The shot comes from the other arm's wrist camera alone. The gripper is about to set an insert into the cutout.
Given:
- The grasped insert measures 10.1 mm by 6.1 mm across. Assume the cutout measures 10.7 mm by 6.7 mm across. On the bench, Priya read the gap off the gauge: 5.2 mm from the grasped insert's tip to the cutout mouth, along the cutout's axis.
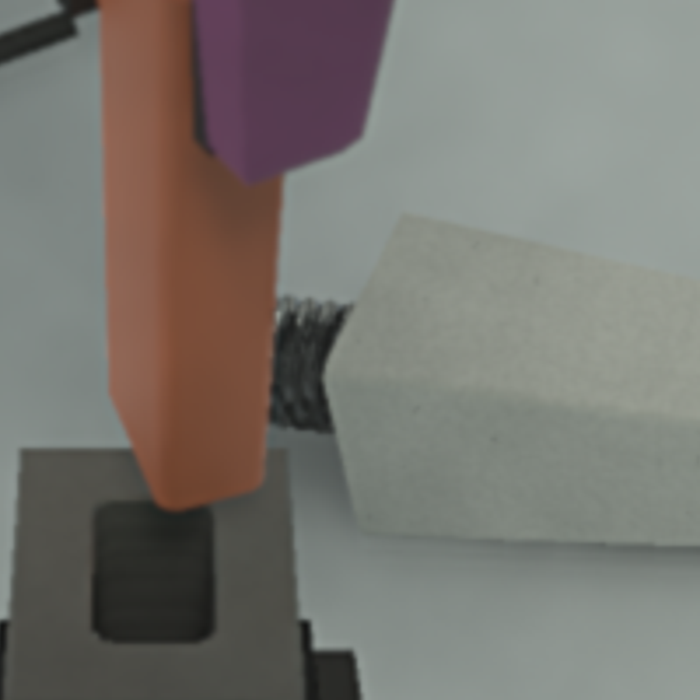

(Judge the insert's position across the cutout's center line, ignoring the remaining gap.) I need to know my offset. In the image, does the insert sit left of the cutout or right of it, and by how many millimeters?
Right of it, 2 mm
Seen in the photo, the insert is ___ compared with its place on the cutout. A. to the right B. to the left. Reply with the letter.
A
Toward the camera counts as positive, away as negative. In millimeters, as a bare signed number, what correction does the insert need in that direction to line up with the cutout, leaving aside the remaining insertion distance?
5
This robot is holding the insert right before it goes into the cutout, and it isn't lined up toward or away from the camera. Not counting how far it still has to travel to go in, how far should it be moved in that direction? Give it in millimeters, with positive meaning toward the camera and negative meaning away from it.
+5 mm
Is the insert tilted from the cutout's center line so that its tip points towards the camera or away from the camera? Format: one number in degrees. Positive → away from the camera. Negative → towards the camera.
6
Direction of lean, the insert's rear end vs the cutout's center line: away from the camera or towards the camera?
towards
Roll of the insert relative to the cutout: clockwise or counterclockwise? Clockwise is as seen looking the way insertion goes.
counterclockwise
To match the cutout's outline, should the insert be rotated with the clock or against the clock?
with
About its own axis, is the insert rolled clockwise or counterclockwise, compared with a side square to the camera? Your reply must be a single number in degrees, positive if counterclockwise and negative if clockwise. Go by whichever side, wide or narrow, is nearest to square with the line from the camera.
20
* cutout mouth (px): [153, 566]
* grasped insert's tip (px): [184, 432]
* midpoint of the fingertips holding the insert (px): [184, 62]
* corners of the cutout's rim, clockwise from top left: [94, 496], [213, 496], [218, 640], [89, 640]
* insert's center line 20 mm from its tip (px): [190, 146]
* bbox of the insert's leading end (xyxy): [103, 355, 270, 514]
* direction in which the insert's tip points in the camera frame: [0.00, 0.62, 0.79]
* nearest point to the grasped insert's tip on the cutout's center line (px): [153, 499]
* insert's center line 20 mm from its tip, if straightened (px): [189, 120]
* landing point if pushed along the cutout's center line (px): [183, 499]
